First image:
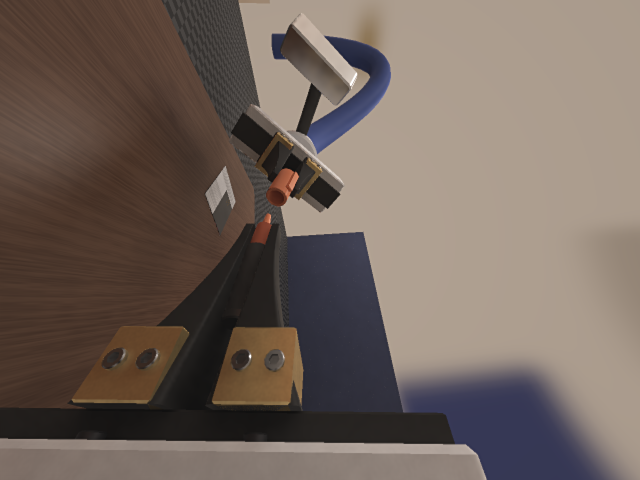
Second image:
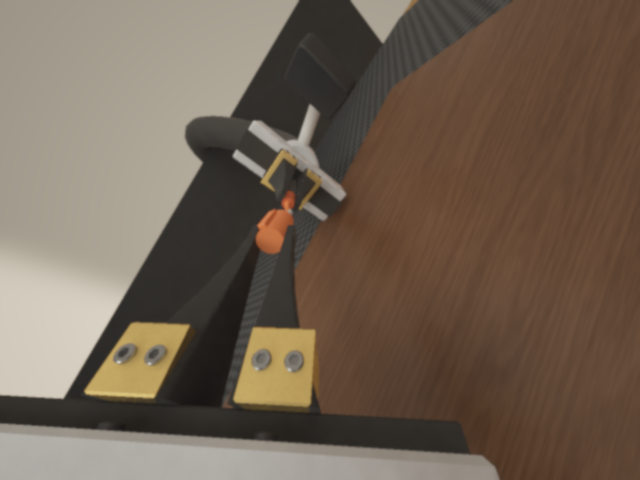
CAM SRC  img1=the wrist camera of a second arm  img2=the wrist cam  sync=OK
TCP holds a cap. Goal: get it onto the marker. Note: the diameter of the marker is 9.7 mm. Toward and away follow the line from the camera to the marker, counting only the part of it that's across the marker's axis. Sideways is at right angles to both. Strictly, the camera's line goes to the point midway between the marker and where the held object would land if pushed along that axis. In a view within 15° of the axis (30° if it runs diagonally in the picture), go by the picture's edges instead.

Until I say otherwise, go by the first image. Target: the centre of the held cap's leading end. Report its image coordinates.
[276, 197]
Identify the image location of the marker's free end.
[268, 215]
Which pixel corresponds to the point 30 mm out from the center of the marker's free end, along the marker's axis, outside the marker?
[276, 188]
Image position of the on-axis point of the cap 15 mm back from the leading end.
[282, 186]
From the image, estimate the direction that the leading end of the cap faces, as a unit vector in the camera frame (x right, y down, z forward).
[-0.14, 0.66, -0.74]
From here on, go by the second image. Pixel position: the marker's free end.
[287, 208]
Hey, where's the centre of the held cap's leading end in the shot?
[282, 220]
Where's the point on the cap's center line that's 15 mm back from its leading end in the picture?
[276, 230]
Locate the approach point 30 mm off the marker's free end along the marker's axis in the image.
[283, 227]
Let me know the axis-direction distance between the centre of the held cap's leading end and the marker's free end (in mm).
20.1
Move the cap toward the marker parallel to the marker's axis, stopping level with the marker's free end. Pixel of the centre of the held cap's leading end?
[284, 208]
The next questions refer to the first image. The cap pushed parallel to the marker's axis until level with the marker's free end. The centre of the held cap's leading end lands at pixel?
[270, 216]
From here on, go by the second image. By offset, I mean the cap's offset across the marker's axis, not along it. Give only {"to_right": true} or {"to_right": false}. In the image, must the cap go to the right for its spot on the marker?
{"to_right": true}
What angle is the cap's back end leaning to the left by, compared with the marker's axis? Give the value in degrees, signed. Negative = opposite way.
8
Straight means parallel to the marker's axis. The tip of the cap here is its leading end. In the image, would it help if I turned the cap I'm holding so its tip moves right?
No
